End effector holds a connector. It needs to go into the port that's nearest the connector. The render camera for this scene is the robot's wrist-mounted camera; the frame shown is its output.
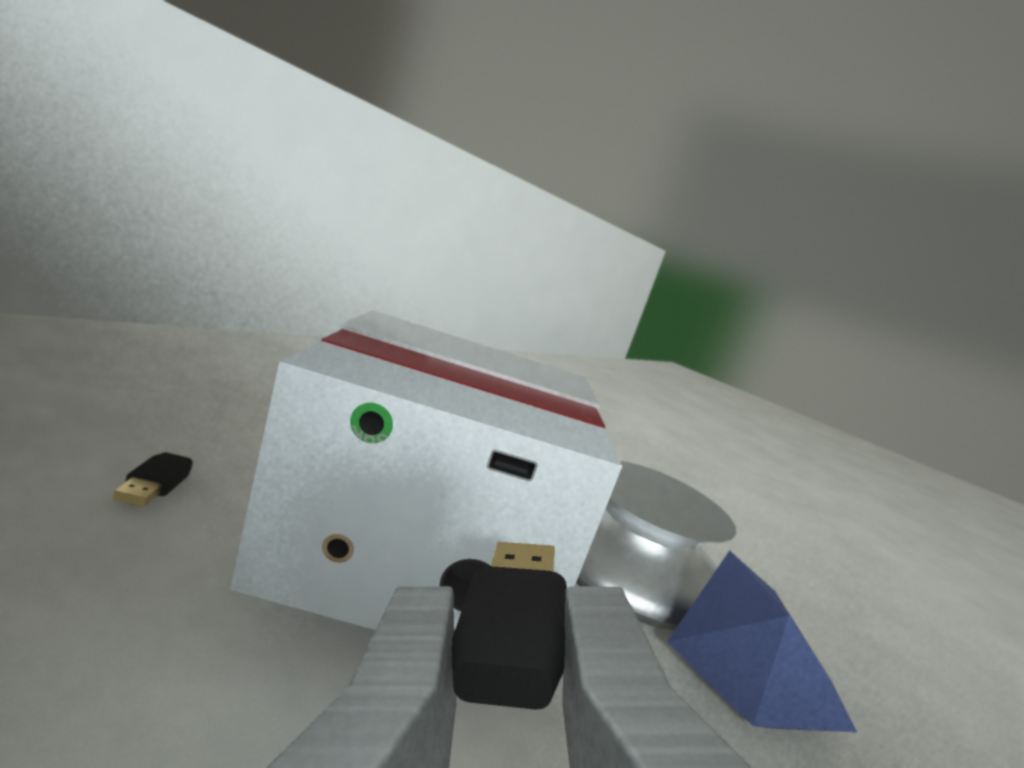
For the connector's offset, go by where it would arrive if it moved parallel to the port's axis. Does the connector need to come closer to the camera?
Yes.
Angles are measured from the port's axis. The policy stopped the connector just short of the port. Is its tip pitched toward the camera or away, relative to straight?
Its tip is pitched away from the camera.
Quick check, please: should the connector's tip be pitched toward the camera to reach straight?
Yes
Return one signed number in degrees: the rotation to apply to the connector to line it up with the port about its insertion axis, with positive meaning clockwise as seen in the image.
18
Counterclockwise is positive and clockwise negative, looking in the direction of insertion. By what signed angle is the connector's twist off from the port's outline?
+18°
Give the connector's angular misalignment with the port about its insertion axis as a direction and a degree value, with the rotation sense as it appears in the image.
anticlockwise 18 deg
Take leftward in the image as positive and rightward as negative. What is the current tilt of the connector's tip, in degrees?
-6°
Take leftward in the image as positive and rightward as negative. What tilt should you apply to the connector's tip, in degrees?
6°
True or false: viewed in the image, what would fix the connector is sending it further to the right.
False
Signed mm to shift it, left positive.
3 mm
